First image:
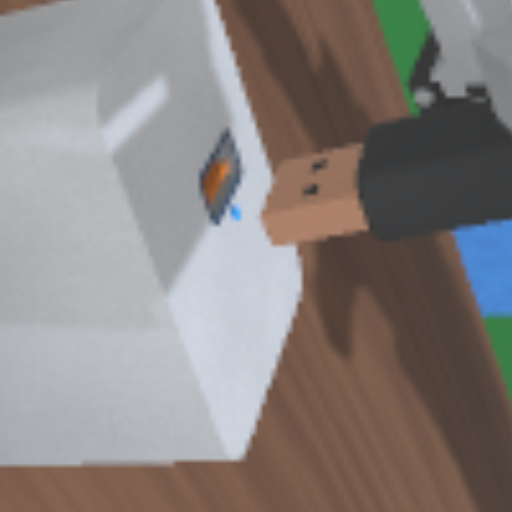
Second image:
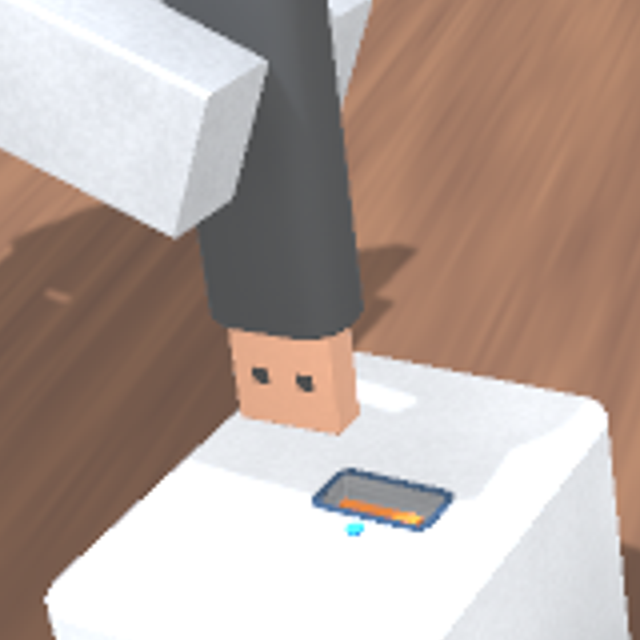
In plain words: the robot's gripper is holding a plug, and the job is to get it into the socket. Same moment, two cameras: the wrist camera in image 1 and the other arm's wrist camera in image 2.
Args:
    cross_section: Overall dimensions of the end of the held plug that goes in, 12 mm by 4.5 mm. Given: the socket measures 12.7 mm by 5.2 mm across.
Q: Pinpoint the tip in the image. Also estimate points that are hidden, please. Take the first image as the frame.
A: (276, 203)
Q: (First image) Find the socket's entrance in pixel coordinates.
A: (221, 176)
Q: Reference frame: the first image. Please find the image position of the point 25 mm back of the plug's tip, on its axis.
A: (493, 157)
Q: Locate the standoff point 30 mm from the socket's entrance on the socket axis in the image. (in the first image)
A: (464, 139)
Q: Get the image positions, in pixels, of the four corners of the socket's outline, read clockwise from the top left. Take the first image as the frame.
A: (228, 135), (240, 169), (214, 219), (201, 183)
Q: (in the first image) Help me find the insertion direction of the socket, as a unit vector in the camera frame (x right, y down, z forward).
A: [-0.88, 0.15, 0.46]
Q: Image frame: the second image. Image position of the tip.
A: (301, 416)
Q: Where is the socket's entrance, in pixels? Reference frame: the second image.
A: (382, 499)
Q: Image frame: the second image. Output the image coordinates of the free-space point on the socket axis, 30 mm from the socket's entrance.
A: (340, 252)
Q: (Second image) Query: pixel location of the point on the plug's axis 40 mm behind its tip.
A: (252, 56)
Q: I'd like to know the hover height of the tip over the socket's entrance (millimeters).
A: 9 mm
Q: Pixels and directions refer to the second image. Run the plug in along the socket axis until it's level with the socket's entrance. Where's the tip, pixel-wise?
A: (314, 486)
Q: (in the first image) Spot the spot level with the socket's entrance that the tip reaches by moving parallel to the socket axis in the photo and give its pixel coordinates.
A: (205, 213)
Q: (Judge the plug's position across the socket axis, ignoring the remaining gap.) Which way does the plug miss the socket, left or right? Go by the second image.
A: left
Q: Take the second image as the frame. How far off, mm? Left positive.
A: 7 mm
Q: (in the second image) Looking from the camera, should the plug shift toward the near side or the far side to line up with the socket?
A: Near side
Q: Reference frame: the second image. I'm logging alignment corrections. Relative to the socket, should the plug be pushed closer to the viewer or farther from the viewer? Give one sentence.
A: It should be pushed closer to the viewer.
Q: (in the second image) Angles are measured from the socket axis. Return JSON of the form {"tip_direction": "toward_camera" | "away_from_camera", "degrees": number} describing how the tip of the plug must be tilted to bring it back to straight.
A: {"tip_direction": "away_from_camera", "degrees": 3}
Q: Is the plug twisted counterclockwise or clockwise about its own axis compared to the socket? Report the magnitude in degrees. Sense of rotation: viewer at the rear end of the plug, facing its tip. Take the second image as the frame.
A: Counterclockwise, 3 deg
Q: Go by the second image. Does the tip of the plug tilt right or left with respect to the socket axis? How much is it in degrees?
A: Left, 3 deg
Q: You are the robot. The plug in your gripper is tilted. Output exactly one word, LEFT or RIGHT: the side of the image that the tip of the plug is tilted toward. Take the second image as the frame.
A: LEFT
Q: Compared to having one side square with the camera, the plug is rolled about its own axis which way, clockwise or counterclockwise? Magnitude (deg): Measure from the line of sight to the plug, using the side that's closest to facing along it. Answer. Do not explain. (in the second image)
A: Clockwise, 36 deg
